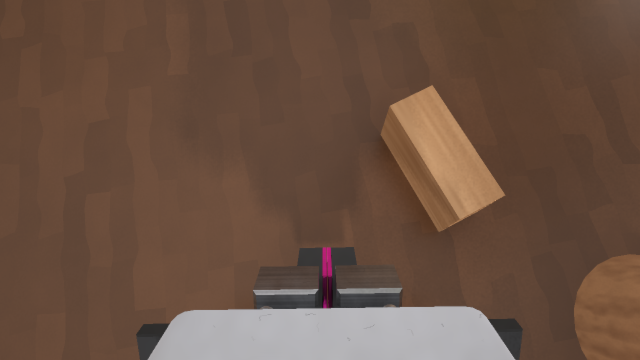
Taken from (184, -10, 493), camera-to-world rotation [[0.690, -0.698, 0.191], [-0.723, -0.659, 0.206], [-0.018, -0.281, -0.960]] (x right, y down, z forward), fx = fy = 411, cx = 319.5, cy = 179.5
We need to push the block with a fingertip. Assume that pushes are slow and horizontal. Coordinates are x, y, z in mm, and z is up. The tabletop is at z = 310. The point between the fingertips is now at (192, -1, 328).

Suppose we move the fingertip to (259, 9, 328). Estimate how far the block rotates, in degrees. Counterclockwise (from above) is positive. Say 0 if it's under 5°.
-26

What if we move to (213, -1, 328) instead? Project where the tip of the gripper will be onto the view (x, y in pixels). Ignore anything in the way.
(362, 230)

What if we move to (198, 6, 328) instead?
(322, 245)
